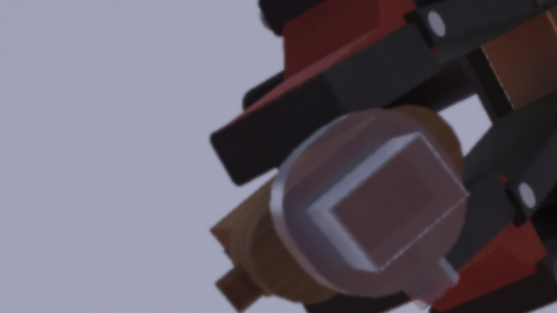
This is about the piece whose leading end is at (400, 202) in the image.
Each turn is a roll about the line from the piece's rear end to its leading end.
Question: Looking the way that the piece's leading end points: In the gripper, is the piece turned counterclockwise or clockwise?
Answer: clockwise

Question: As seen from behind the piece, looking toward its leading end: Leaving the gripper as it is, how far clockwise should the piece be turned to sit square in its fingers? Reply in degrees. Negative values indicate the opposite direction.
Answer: -10

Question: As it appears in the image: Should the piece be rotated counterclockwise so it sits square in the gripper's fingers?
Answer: no
